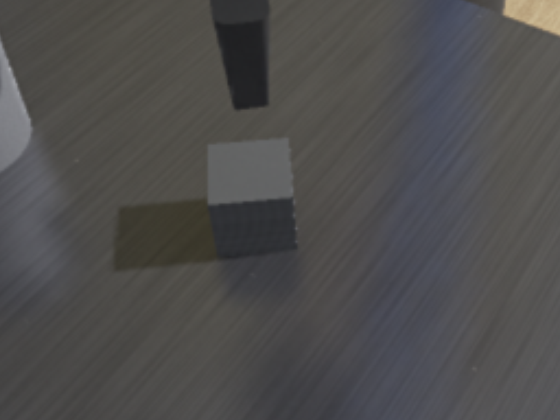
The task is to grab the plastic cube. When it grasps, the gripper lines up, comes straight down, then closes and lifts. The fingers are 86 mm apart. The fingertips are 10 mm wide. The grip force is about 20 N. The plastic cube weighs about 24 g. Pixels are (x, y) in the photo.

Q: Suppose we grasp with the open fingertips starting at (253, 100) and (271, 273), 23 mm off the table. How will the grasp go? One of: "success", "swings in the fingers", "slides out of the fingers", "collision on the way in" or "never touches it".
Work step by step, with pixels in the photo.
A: Way in: clear.
The fingers overlap it by 7 mm from their tips.
Width at the pads: 29 mm
Once gripped, the pads press on it head-on.
Weight: about 24 g
Center of mass: (253, 197), 4 mm horizontally from the middle of where it's gripped
The pads can hold that.
Answer: success
